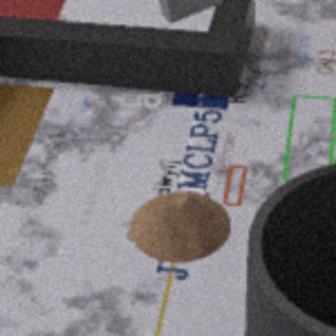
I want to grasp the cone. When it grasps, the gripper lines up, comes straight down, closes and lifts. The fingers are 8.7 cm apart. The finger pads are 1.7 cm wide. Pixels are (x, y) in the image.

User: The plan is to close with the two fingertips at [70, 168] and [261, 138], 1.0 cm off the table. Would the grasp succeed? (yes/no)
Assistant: no
